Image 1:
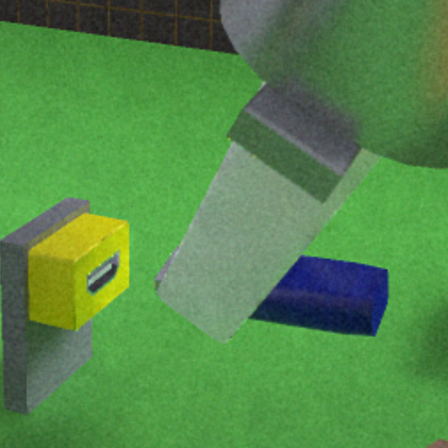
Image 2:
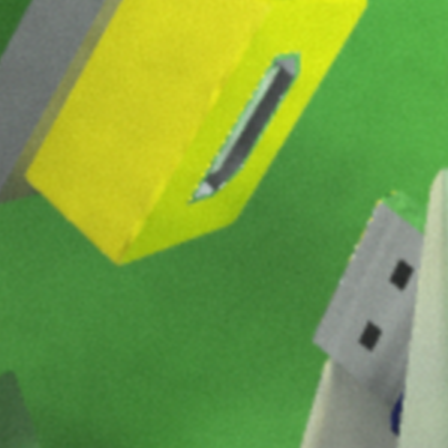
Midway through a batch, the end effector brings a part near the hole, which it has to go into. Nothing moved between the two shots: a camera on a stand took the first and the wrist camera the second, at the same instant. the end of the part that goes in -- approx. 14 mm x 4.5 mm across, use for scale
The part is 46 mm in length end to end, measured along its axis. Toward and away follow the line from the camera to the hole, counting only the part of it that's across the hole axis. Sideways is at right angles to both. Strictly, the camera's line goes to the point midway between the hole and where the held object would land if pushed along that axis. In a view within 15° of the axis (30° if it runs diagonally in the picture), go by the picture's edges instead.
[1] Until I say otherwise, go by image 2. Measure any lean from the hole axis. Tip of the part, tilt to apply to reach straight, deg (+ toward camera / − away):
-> 3°
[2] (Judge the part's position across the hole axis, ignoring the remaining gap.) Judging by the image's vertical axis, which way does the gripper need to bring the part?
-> Up
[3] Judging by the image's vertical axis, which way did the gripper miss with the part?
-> Down
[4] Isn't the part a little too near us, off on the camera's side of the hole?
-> Yes
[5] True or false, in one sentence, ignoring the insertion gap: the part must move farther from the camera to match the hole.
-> True, it must move farther from the camera.
